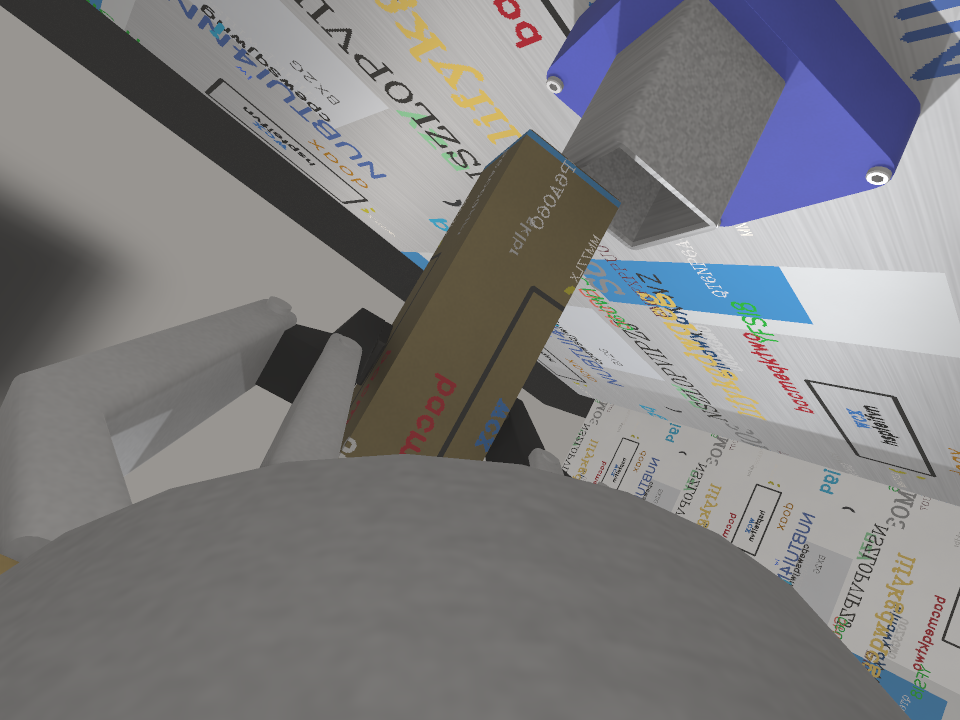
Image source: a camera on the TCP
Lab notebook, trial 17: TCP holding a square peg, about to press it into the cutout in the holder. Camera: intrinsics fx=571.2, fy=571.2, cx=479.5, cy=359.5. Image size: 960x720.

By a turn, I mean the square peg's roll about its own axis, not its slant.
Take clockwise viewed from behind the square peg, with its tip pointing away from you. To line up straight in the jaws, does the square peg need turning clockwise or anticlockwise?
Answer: anticlockwise

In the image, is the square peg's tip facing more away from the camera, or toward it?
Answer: away

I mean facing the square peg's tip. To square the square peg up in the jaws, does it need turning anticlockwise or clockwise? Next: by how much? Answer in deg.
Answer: clockwise, 6.6 degrees

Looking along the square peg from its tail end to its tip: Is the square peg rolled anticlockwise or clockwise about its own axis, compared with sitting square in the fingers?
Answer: clockwise

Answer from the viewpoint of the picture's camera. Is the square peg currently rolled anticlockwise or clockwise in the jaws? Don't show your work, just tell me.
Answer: clockwise
